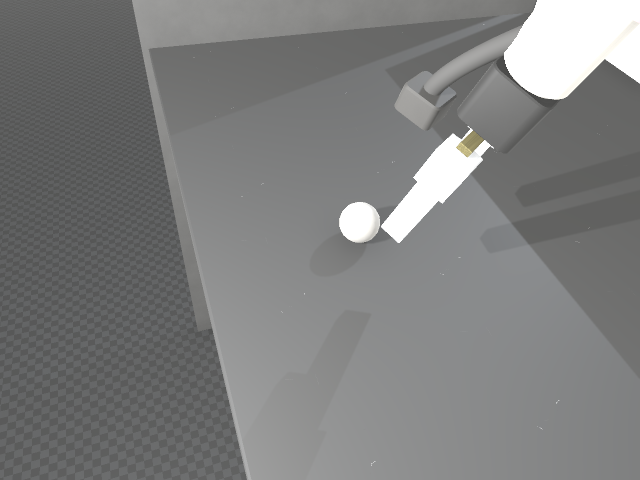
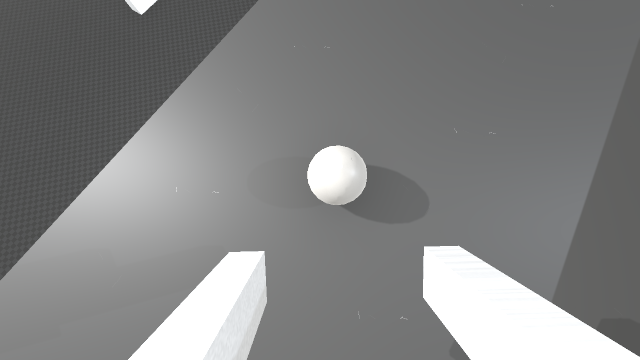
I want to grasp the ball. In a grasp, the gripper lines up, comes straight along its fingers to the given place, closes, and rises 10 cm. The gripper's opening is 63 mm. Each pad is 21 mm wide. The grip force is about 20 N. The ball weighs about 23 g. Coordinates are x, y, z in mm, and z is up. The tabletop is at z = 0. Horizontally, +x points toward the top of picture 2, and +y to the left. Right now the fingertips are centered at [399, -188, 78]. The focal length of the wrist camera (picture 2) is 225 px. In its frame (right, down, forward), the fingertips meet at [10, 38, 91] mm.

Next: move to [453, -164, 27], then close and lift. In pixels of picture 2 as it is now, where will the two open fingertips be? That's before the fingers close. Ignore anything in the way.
[252, 178] and [344, 176]

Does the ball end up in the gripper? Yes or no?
No
